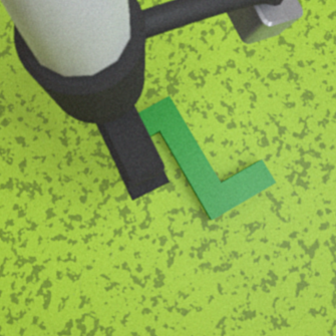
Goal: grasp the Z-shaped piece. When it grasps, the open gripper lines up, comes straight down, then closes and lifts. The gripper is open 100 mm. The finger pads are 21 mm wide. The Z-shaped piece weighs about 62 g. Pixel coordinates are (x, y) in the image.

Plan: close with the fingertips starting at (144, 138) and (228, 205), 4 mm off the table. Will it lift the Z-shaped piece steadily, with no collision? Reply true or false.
false
